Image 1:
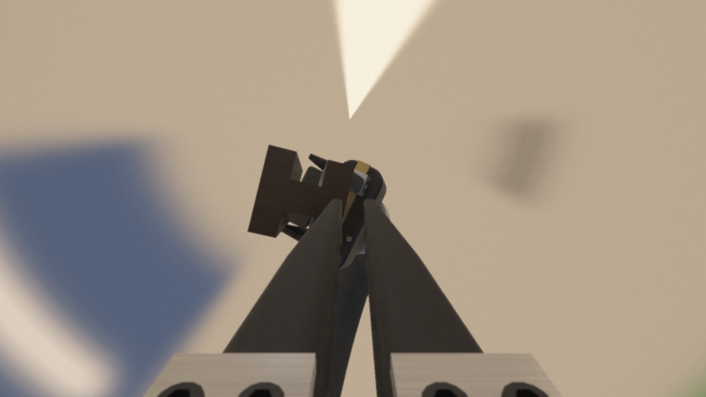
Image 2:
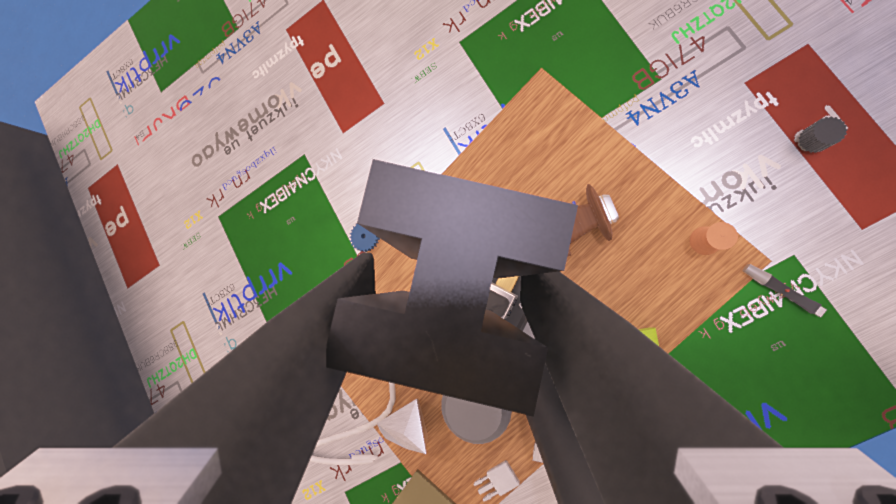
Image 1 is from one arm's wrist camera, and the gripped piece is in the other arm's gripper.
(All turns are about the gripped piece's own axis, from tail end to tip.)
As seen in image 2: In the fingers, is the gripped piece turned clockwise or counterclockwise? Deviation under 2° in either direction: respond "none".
clockwise
